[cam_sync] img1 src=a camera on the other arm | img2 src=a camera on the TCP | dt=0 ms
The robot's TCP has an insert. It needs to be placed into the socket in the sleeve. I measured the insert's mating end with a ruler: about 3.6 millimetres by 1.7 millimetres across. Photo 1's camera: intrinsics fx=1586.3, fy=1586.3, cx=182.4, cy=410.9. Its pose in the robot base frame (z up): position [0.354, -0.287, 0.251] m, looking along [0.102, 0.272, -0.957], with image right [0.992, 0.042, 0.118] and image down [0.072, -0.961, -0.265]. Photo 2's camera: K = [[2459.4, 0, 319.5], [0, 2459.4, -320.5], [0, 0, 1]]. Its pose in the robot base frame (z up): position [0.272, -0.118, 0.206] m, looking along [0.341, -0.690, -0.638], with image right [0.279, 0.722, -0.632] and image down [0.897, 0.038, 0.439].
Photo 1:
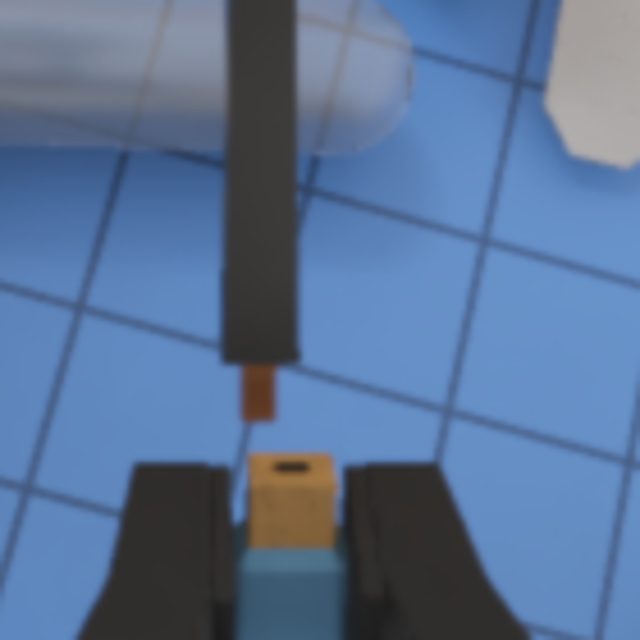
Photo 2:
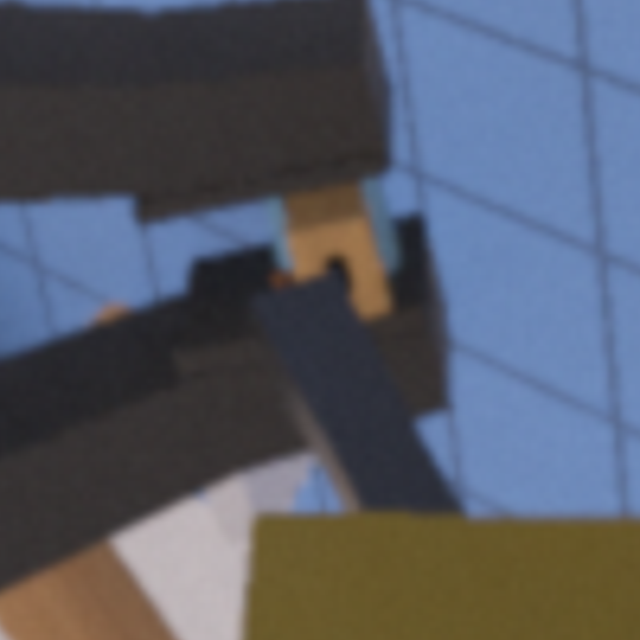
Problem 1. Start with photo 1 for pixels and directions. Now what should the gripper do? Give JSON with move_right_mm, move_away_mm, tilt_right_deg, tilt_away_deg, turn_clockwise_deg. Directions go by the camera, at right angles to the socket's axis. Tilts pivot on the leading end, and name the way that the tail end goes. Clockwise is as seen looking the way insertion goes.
{"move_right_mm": 3.3, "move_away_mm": 4.1, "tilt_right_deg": 1, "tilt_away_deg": -10, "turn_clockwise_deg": 1}
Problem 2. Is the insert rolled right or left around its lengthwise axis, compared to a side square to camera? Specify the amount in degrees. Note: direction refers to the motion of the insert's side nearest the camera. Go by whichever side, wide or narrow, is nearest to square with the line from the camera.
Can't tell exactly from this view: probably between 42° left and 15° right. I'd look again from closer, or from another side.
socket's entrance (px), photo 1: [291, 467]
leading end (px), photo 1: [258, 419]
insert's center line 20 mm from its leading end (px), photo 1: [259, 209]
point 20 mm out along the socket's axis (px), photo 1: [298, 279]
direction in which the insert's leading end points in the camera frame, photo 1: [0.01, 0.95, 0.30]
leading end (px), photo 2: [287, 290]
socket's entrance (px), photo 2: [339, 275]
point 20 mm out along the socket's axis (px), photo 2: [360, 404]
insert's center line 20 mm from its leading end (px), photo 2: [350, 410]
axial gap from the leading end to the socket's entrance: 0.73 cm
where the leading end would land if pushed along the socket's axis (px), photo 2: [282, 247]
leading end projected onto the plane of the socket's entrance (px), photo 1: [256, 486]
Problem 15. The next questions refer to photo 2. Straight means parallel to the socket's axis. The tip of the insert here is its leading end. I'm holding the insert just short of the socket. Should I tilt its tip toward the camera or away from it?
Toward the camera.
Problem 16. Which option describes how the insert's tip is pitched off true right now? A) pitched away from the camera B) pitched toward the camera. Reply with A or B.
A
